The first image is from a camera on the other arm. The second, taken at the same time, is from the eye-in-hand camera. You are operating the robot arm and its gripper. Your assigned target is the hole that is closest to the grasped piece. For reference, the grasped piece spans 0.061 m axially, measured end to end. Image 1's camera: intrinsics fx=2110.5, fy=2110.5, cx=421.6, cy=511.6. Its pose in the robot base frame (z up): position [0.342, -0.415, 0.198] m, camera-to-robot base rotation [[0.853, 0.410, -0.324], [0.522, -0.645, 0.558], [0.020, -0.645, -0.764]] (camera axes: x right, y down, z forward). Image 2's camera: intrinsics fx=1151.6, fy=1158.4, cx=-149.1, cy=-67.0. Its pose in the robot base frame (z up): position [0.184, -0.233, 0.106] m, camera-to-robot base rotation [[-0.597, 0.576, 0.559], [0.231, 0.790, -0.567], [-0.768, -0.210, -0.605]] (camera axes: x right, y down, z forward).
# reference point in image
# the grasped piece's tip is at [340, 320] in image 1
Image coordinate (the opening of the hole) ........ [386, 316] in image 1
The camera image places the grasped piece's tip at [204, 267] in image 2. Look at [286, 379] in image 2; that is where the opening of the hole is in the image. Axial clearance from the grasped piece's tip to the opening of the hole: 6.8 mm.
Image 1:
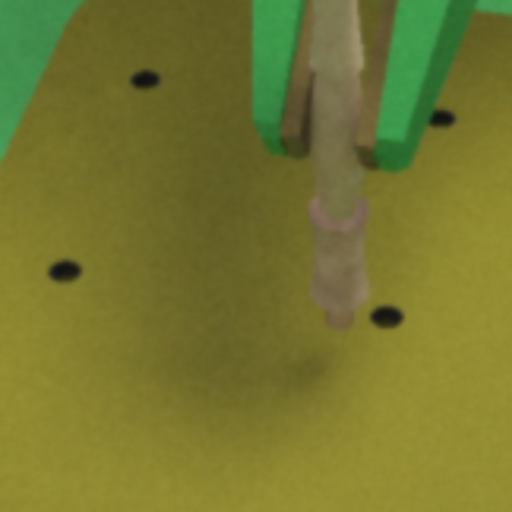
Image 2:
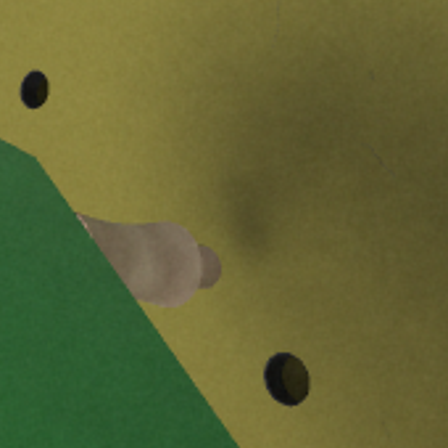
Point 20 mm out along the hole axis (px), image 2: [146, 385]

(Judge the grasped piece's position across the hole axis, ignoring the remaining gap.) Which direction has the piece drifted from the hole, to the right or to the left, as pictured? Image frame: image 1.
It has drifted to the left.

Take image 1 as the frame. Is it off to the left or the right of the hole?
left
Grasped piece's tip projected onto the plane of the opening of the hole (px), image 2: [247, 270]
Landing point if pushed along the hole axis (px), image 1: [340, 359]
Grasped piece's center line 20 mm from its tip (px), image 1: [338, 201]

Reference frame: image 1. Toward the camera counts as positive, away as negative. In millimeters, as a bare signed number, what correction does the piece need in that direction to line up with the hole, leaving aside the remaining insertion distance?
-8

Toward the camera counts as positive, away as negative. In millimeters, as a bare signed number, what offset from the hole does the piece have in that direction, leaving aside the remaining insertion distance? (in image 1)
8
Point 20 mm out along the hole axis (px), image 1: [388, 198]

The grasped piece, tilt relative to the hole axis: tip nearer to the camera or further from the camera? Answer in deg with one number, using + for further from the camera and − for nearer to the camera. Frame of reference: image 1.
2

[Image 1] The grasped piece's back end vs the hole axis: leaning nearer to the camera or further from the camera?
Nearer

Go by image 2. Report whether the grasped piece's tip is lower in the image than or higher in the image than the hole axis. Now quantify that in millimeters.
9 mm higher

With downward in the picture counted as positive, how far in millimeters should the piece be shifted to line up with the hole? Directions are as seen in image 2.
+9 mm
